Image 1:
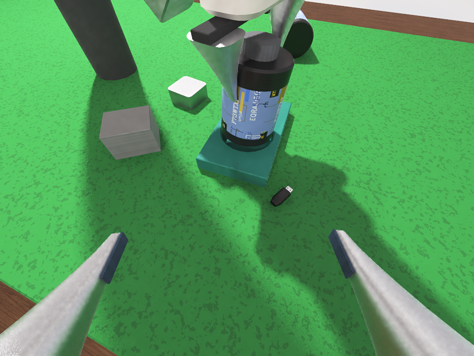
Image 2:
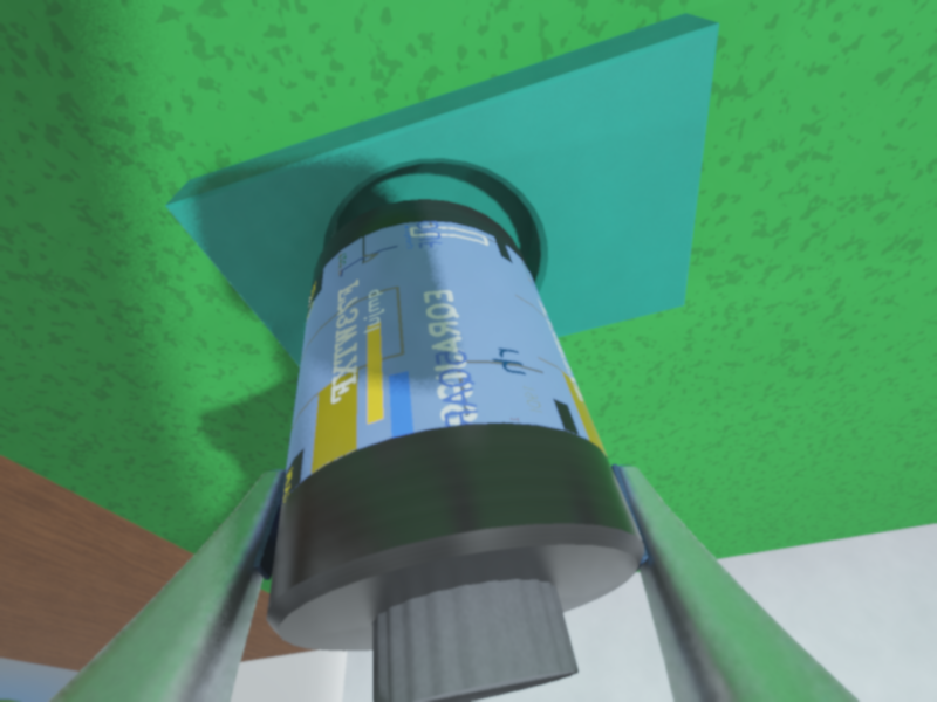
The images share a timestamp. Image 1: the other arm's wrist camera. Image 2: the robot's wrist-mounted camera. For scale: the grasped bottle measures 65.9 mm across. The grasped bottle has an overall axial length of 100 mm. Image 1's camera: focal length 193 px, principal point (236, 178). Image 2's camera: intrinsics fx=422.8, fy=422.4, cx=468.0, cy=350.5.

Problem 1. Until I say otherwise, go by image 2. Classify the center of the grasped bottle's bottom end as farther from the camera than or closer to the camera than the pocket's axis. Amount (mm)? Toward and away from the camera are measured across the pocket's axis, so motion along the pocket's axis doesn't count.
Farther, 2.2 mm
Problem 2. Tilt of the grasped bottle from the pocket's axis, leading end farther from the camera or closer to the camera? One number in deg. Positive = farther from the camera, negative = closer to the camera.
-3
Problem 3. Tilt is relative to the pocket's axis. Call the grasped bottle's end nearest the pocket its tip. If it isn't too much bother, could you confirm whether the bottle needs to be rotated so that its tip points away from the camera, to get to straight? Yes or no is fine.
Yes
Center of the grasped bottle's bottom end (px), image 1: (246, 129)
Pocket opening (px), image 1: (247, 131)
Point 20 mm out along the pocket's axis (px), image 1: (248, 119)
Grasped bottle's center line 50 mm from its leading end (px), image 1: (253, 92)
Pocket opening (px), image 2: (438, 272)
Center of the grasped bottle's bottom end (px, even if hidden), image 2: (422, 293)
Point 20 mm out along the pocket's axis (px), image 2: (440, 310)
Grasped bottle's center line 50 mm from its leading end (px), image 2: (441, 427)
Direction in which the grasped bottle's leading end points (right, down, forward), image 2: [-0.16, -0.73, 0.66]
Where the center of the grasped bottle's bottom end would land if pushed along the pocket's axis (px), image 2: (422, 278)
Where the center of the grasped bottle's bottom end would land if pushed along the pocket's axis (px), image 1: (246, 134)
